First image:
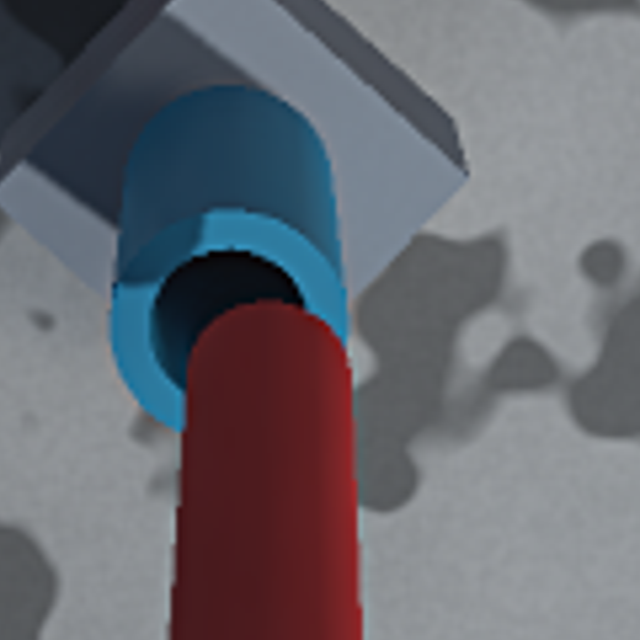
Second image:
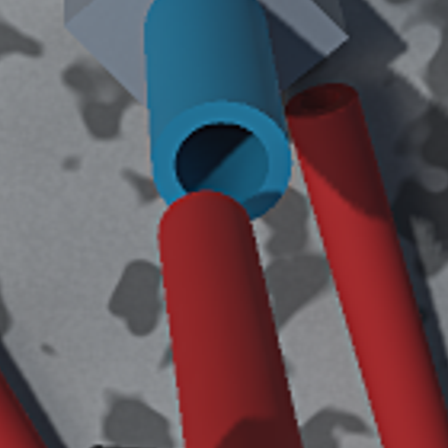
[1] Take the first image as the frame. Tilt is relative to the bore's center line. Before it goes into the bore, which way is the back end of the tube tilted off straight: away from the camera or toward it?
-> The back end is tilted 4.6° away from the camera.
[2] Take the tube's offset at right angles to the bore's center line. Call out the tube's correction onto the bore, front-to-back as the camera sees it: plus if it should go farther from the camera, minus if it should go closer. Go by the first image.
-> +0.7 mm
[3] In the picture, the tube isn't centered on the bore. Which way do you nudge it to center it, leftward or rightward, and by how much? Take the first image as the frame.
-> Leftward, 1.9 mm
